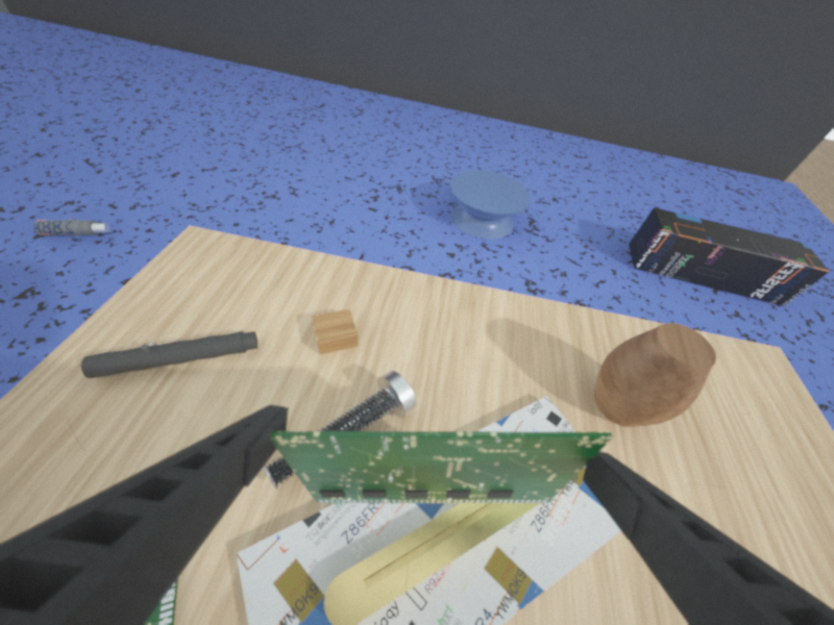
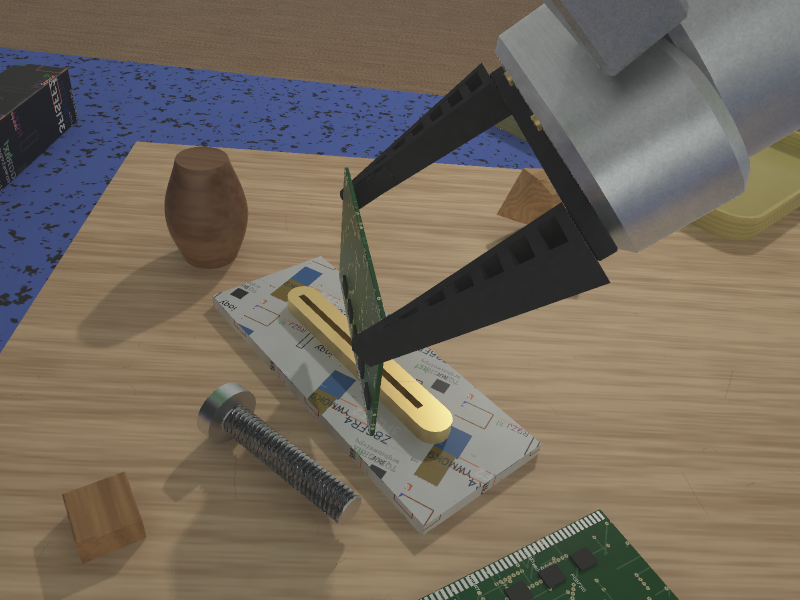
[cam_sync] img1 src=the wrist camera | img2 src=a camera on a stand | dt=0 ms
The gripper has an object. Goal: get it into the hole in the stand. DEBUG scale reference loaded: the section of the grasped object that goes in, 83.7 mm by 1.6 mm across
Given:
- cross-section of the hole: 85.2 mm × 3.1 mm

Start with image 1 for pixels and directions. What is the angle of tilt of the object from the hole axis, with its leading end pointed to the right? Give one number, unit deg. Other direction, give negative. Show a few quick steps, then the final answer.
Leading end at (432, 500)
50 mm back along its center line: (439, 446)
If it were straight, that would be at (459, 449)
The difference has a component of 19.9 px to the left
At about 3.81 px/mm, that's 19.9 / 3.81 = 5.2 mm
Its tail end leans asin(5.2 / 50) = 6° that way, so its leading end points to the right
=> 6
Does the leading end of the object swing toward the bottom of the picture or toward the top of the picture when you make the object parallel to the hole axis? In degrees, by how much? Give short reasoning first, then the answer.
Leading end at (432, 500)
50 mm back along its center line: (439, 446)
If it were straight, that would be at (459, 449)
The difference has a component of 2.9 px toward the top of the picture
At about 3.87 px/mm, that's 2.9 / 3.87 = 0.7 mm
Its tail end leans asin(0.7 / 50) = 1° that way, so its leading end points toward the bottom of the picture
=> up, 1 degree
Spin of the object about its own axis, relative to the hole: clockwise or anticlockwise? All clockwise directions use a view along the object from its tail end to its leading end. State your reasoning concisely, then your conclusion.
Across its leading end, its midline runs from (322, 500) to (541, 500)
Matched to the hole, that would run from (326, 562) to (519, 449)
So it's rolled about 28° clockwise
=> clockwise
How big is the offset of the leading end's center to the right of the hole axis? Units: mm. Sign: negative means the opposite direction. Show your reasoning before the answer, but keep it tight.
Leading end at (432, 500), hole at (467, 521)
Gap along the axis ≈ 13.6 mm
Pushed straight in, it lands at (427, 509)
Its miss has a component of 39.6 px to the left
Scale that way ≈ 2.53 px/mm
Offset = 39.6 / 2.53 = 15.7 mm
=> -15.7
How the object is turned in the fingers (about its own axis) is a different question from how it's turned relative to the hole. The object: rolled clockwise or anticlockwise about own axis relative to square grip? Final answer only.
anticlockwise
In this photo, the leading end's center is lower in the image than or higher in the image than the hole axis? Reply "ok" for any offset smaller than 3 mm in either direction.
higher
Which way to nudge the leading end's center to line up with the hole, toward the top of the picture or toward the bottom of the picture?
down
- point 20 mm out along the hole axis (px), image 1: (480, 508)
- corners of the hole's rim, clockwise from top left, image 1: (365, 578), (545, 468), (549, 475), (368, 588)
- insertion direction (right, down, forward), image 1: [-0.11, 0.66, 0.74]
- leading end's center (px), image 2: (354, 348)
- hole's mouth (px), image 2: (355, 346)
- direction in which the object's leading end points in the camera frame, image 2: [-0.10, 0.72, 0.69]
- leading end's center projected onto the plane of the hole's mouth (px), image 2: (353, 372)
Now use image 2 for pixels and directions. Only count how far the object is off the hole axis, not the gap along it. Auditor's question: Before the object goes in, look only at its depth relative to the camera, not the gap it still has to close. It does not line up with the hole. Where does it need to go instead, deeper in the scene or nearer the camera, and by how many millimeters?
Deeper in the scene, 16.1 mm
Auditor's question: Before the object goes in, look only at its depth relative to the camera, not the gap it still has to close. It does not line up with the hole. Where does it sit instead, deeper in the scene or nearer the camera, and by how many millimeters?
Nearer the camera, 16.1 mm
